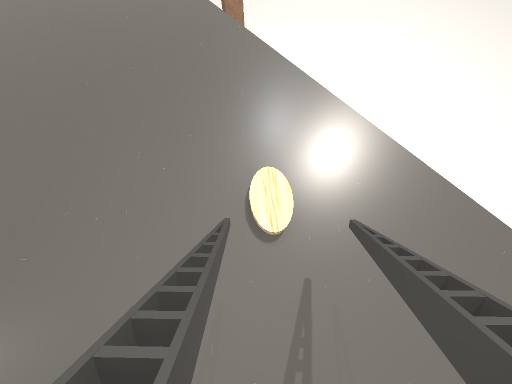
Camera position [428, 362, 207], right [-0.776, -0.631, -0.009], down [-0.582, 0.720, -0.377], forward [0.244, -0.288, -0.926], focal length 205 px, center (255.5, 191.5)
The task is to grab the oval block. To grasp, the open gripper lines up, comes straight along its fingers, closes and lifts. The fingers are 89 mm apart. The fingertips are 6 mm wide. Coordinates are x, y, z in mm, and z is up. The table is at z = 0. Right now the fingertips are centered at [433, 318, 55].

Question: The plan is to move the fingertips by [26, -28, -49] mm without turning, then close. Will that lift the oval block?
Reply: Yes

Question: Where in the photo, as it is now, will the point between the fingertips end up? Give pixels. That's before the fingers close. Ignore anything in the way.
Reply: [278, 198]
